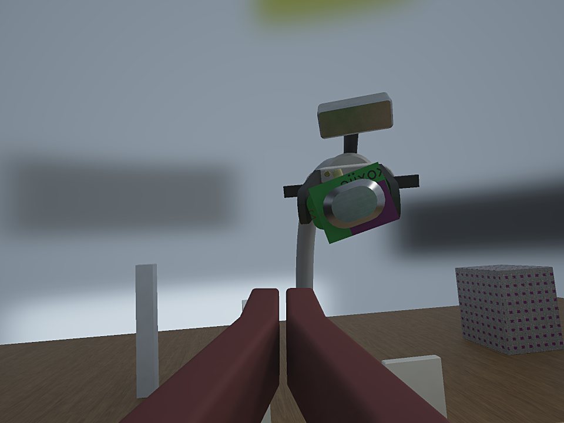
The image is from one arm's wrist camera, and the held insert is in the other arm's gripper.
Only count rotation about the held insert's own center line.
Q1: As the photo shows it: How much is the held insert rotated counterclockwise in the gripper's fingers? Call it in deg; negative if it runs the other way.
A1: +16
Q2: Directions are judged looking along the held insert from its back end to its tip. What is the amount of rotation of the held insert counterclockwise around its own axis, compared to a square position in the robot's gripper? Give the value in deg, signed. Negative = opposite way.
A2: -16
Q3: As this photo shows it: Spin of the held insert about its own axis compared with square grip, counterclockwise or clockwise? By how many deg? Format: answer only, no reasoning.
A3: Counterclockwise, 16°
